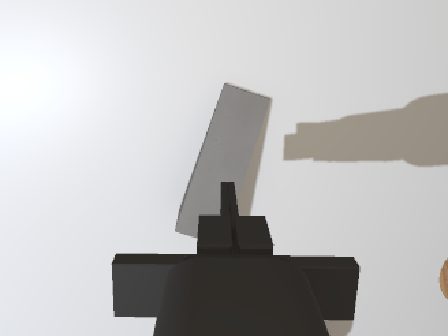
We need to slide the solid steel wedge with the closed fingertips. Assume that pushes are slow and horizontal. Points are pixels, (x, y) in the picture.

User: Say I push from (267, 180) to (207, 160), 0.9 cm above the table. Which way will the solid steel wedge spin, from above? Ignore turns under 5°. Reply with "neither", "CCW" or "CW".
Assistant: CCW
